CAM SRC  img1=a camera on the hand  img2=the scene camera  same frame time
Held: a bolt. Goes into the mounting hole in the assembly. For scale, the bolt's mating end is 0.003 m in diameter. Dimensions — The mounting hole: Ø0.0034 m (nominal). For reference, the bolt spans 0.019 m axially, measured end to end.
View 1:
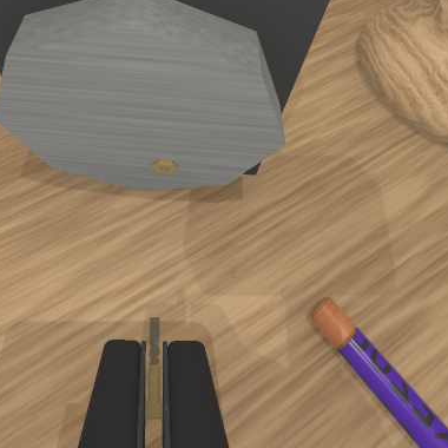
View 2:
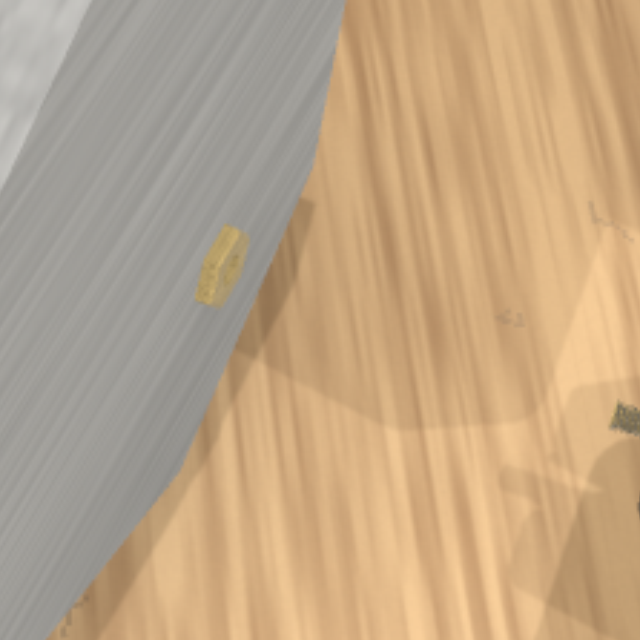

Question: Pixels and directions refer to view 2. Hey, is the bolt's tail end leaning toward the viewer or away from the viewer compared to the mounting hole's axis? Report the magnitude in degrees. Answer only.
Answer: Away, 4°

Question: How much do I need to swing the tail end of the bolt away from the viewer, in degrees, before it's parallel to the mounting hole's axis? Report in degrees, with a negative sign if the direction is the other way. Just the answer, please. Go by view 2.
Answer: -4

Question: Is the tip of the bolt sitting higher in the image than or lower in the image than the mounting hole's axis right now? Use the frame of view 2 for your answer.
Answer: Higher

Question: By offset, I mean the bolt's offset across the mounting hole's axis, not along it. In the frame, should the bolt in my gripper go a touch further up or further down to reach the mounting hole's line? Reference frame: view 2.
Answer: down

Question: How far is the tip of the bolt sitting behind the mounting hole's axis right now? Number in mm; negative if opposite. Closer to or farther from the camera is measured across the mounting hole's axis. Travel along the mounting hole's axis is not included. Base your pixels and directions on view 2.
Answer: -0.5
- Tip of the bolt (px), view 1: (154, 317)
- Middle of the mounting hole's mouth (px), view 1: (164, 169)
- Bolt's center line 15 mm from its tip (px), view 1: (154, 395)
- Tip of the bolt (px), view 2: (613, 414)
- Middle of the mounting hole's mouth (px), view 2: (231, 270)
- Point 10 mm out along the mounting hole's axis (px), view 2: (322, 306)
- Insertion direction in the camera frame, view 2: [-0.92, -0.31, 0.26]
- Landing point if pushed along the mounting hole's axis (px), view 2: (232, 263)
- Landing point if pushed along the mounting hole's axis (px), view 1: (166, 168)
